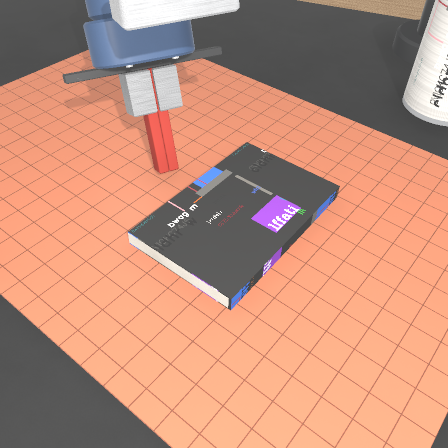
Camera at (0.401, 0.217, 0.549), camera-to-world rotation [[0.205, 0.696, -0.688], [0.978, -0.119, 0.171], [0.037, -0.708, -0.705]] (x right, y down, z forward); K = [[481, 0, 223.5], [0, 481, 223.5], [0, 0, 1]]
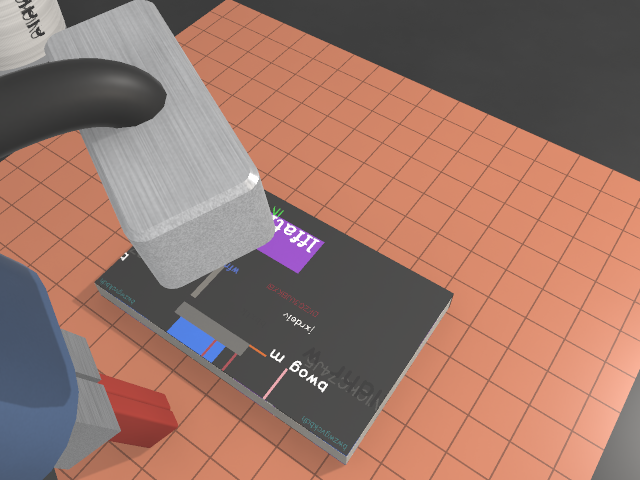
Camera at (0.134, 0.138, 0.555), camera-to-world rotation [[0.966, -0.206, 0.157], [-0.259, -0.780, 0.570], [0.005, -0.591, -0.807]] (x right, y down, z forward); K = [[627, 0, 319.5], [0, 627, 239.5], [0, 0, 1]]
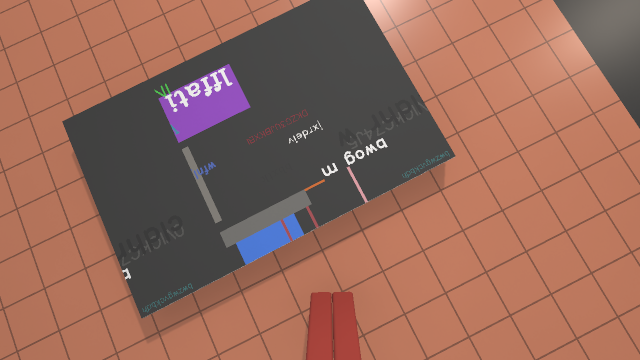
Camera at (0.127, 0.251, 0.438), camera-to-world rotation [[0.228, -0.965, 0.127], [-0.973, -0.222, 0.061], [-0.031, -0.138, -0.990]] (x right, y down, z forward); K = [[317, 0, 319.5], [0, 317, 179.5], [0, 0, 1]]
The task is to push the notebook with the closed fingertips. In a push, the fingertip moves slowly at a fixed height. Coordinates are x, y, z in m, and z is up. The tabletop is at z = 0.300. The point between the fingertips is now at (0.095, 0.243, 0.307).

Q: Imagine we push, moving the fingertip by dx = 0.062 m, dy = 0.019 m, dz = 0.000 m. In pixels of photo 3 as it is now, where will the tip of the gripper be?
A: (319, 148)

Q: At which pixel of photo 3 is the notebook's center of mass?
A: (256, 141)

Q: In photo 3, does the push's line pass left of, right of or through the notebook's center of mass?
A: Right of it

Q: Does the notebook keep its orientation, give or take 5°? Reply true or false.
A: false
